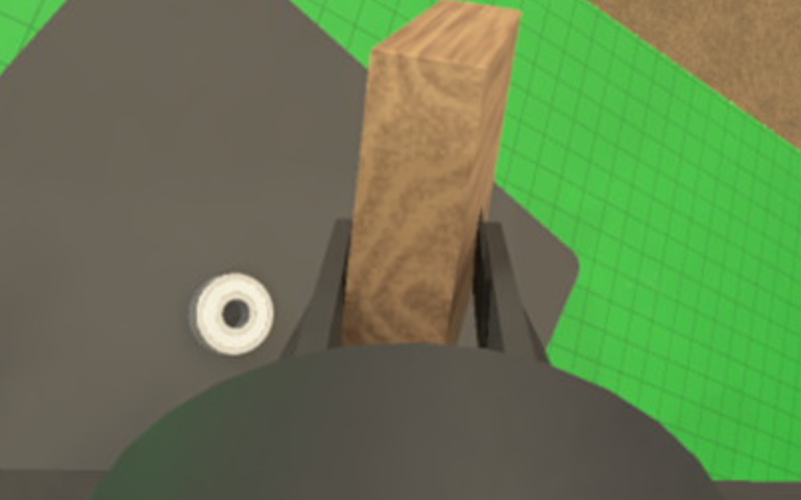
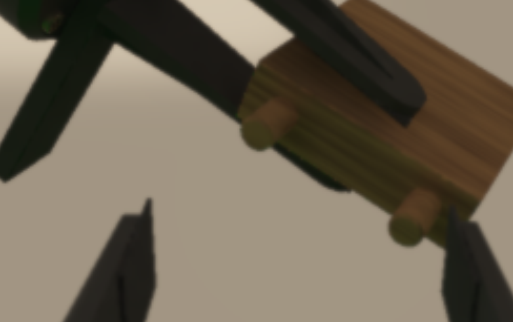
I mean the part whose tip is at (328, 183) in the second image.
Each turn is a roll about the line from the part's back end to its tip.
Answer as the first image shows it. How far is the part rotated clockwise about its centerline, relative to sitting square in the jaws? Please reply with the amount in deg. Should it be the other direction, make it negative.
11

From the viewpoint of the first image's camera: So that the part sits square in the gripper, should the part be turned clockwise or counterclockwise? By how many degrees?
Counterclockwise, 11 degrees

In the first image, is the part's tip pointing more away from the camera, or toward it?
Away
